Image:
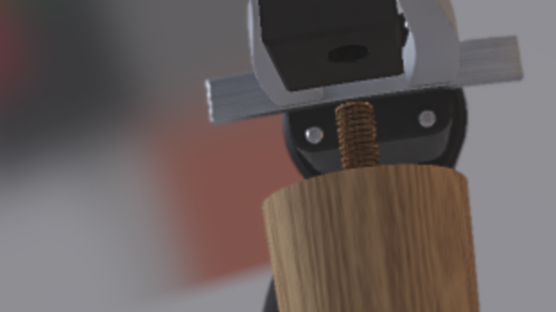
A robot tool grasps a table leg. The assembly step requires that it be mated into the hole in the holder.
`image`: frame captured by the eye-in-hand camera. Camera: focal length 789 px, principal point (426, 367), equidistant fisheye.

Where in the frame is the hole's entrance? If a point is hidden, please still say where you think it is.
(348, 54)
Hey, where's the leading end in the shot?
(354, 108)
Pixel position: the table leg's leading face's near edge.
(353, 101)
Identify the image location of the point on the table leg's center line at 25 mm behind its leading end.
(374, 268)
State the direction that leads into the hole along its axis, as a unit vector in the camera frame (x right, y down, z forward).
[-0.14, -0.99, 0.02]
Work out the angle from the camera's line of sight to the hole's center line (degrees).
65°
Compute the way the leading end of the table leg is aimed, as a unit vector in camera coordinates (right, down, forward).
[-0.14, -0.99, 0.02]
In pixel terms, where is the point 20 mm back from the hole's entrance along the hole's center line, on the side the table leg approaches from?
(363, 175)
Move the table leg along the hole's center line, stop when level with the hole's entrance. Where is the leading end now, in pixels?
(347, 54)
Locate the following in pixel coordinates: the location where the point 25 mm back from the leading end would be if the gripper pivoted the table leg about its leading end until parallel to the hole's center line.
(374, 268)
